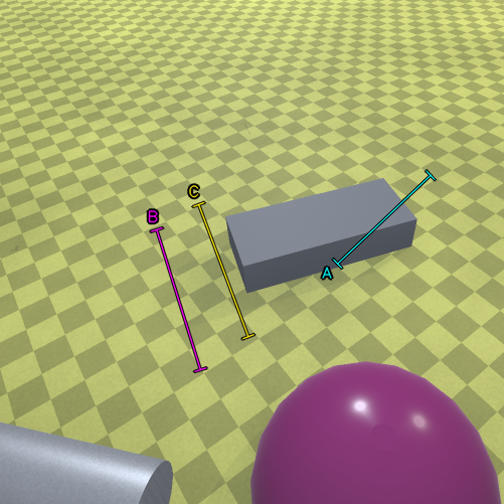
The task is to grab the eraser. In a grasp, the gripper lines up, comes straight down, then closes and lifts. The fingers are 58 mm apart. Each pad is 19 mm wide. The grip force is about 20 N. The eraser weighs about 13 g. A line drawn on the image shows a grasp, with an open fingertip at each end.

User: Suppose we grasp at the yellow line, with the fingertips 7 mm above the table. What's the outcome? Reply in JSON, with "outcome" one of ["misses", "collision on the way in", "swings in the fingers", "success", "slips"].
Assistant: {"outcome": "success"}
